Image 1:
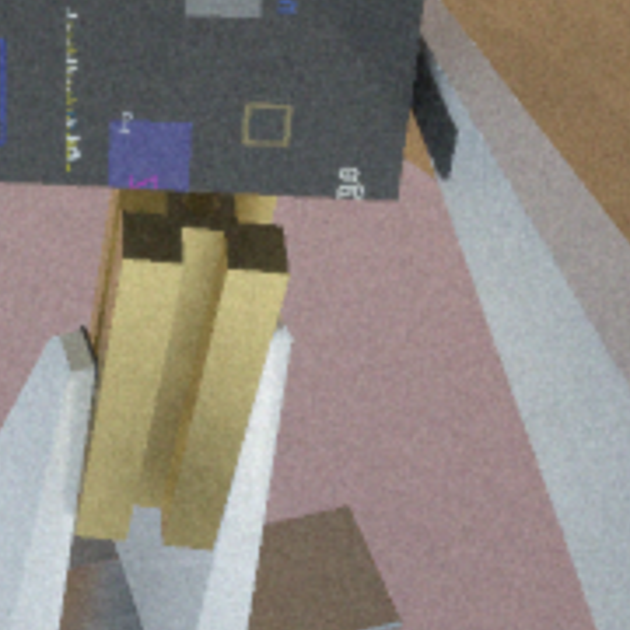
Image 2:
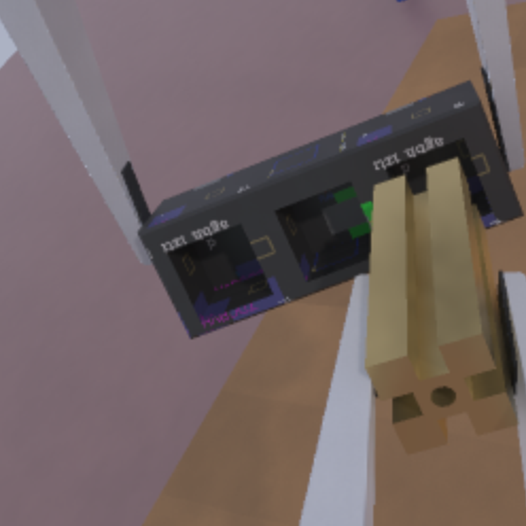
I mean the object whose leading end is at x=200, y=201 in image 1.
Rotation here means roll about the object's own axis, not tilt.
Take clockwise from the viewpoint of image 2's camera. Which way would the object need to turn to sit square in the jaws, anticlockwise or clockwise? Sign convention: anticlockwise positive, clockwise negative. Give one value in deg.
-19

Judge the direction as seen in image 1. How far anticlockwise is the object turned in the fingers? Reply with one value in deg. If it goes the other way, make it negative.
-19

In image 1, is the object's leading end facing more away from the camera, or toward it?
Toward
